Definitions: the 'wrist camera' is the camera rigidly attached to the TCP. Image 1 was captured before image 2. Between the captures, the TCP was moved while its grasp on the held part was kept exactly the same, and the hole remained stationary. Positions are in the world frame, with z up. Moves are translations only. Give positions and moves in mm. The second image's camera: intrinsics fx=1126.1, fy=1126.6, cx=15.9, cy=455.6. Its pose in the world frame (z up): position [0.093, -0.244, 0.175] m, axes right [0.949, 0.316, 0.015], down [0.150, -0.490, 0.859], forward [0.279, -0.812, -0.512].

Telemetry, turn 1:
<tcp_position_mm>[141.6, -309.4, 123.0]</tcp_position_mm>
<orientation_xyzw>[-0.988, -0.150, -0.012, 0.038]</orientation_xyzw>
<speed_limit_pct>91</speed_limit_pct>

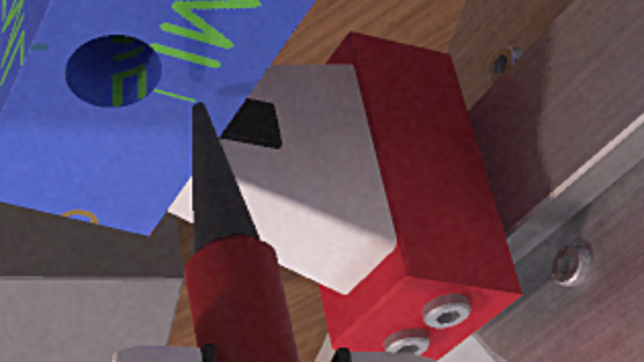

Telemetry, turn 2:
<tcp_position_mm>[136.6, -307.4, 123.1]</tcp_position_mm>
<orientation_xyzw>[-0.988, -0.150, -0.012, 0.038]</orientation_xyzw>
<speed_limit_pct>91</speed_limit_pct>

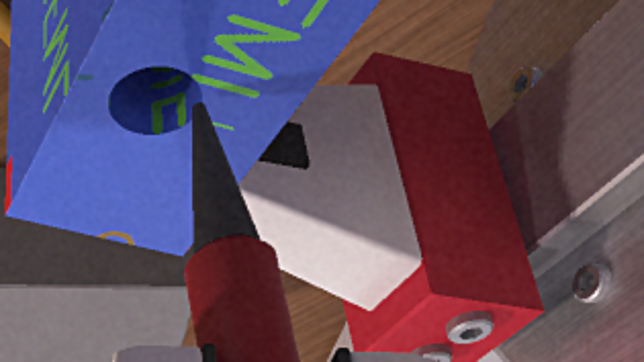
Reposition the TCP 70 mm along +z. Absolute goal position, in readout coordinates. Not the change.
[136.6, -307.4, 193.1]
